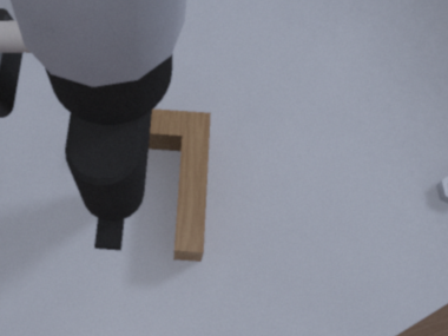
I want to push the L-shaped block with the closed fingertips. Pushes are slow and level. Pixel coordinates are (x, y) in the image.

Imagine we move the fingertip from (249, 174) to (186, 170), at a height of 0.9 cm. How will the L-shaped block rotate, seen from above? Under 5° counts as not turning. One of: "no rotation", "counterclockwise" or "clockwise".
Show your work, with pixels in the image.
In the image, it goes mostly left.
The center of mass is at (176, 165).
The push's line passes through the center of mass.
Pushing left, through the center of mass, slides it with almost no turn.
Answer: no rotation
